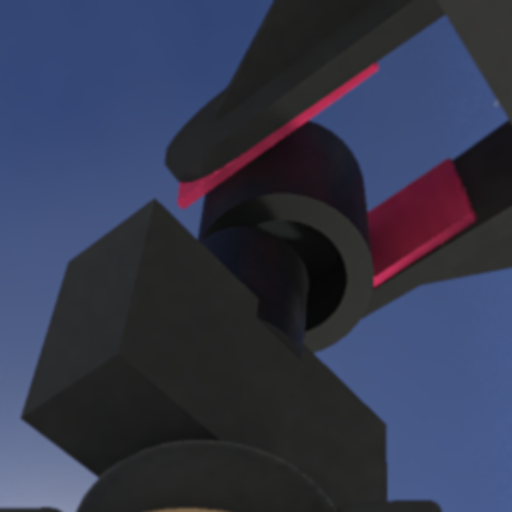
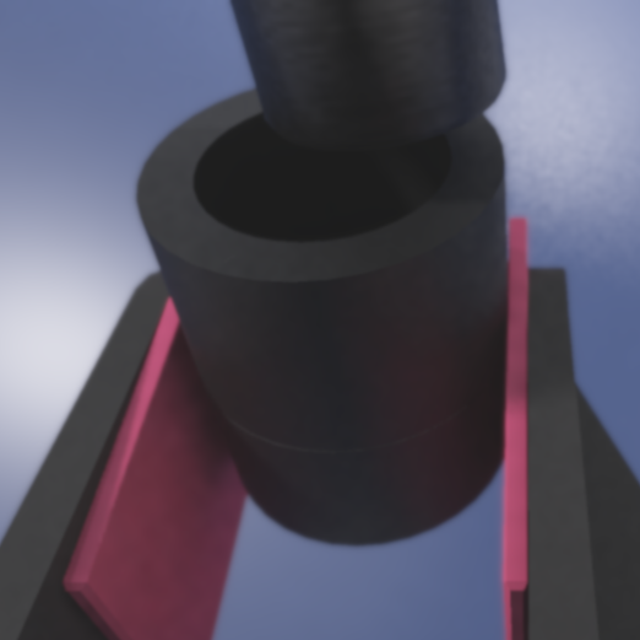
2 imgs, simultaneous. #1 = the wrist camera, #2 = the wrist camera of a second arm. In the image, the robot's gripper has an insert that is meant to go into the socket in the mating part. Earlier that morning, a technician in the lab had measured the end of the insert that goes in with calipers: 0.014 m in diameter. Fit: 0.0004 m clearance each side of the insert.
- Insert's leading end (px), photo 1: (246, 277)
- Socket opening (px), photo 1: (283, 279)
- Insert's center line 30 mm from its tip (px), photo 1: (221, 467)
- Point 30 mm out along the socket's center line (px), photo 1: (279, 426)
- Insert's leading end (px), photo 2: (388, 99)
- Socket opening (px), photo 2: (324, 162)
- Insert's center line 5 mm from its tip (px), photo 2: (369, 11)
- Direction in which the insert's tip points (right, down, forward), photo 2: [0.11, 0.80, 0.59]
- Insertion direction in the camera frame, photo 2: [0.01, 0.71, 0.70]
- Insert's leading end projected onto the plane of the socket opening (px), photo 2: (393, 138)
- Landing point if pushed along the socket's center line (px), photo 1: (247, 266)

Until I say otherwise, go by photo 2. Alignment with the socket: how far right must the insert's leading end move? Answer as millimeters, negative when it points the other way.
-4.2

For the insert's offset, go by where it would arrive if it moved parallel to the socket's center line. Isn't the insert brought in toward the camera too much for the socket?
No

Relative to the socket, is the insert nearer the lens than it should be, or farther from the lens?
Farther

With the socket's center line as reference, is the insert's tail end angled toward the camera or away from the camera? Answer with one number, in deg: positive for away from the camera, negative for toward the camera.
9

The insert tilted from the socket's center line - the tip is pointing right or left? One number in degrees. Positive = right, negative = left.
4

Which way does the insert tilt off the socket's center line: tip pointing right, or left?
Right
